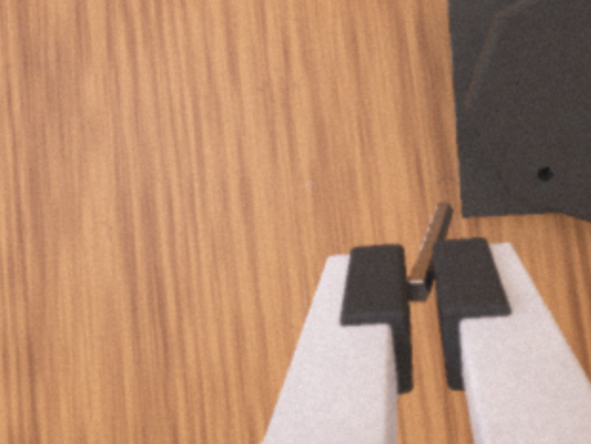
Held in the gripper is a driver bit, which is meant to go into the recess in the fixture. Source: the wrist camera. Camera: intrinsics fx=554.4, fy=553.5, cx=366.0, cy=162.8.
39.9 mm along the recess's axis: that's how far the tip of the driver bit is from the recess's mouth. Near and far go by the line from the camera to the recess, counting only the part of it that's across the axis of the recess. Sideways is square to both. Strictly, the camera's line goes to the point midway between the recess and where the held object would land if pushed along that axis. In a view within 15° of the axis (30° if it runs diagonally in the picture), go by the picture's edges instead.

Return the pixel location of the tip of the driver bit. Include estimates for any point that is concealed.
[444, 209]

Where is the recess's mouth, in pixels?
[545, 174]

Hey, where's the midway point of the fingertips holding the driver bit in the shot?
[420, 276]

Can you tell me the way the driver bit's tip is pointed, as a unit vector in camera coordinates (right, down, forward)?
[0.24, -0.25, 0.94]

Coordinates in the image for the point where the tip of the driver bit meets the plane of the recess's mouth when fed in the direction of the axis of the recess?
[442, 153]

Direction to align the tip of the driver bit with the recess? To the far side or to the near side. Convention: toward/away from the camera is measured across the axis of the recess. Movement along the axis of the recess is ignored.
far side

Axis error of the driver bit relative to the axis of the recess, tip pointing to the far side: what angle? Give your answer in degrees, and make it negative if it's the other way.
5

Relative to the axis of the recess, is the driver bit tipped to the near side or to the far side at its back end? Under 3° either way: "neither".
near side

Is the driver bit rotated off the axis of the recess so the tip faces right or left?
right

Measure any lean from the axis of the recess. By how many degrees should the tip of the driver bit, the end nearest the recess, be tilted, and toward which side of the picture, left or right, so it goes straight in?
6° to the left

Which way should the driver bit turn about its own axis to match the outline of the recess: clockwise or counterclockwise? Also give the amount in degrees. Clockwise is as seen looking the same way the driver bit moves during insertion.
Hard to tell from this view: somewhere between 5° clockwise and 28° counterclockwise. A closer look or another angle would help.
